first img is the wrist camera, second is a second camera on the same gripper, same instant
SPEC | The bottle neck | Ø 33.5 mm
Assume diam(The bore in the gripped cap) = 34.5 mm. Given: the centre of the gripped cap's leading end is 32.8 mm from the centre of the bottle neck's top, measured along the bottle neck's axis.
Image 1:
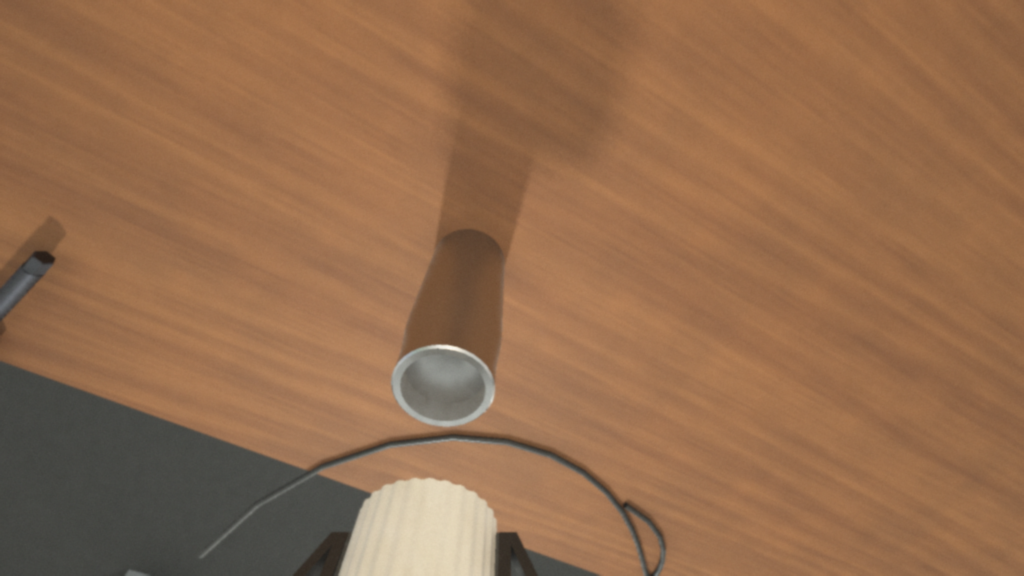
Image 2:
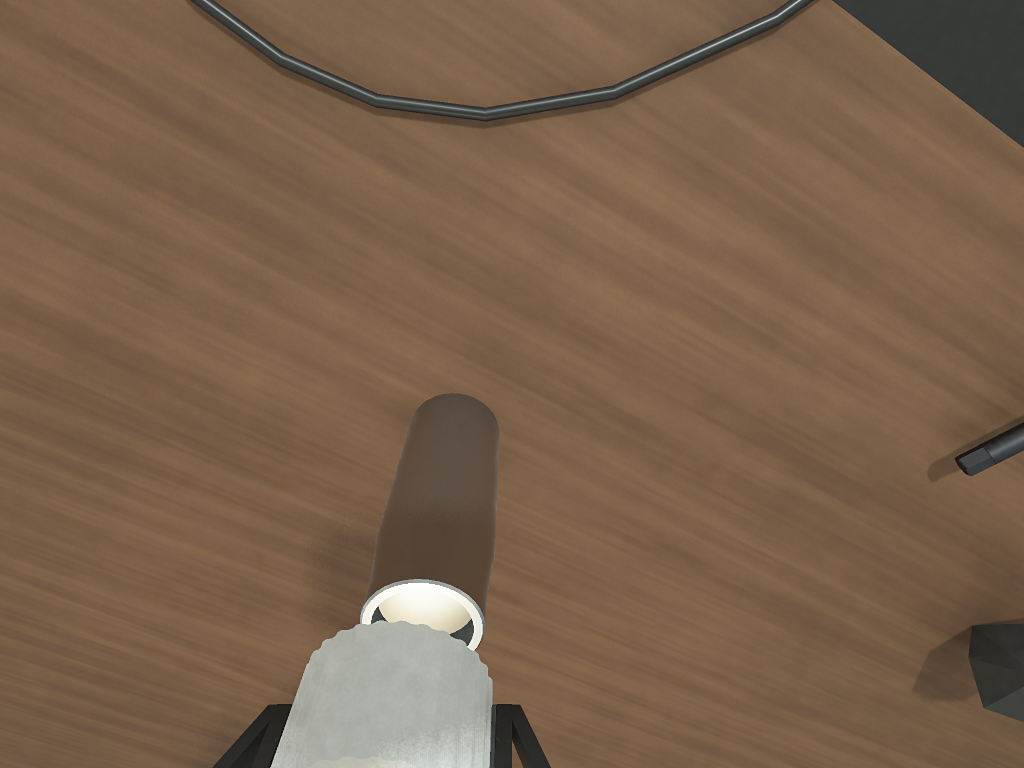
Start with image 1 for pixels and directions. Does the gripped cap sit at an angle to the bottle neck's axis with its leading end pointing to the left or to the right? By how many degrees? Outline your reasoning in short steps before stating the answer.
Leading end at (428, 525)
10 mm back along its center line: (422, 561)
If it were straight, that would be at (422, 561)
The difference has a component of 0.0 px to the right
At about 3.89 px/mm, that's 0.0 / 3.89 = 0.0 mm
Its tail end leans asin(0.0 / 10) = 0° that way
Answer: 0°
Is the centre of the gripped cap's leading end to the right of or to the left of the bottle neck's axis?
Right
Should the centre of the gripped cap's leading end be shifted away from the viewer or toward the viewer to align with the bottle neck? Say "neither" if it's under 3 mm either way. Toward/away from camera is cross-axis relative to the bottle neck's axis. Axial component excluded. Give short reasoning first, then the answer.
Image 1: leading end at (428, 525), bottle neck at (442, 389)
Image 2: leading end at (399, 687), bottle neck at (422, 627)
Let g be the gap along the axis, d the offset away from image 1's camera, and s the offset to the right in image 1
s ≈ 3.3 mm
In image 1 it looks 36.8 mm out along the axis: 0.66 g + 0.75 d - 0.01 s = 36.8
In image 2 it looks 11.6 mm out along the axis: 0.76 g - 0.65 d - 0.02 s = 11.6
Solving: g = 32.7 mm, d = 20.3 mm
Answer: Toward
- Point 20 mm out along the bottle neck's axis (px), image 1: (433, 436)
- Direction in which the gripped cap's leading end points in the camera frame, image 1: [0.00, -0.46, 0.89]
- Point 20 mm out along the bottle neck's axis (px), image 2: (411, 696)
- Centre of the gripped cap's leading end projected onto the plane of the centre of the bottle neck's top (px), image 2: (421, 569)
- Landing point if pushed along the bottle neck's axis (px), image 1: (444, 436)
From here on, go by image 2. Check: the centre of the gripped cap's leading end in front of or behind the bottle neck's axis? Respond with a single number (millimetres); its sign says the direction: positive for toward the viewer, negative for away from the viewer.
20.3
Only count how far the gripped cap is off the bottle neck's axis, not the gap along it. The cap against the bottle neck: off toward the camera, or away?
toward the camera
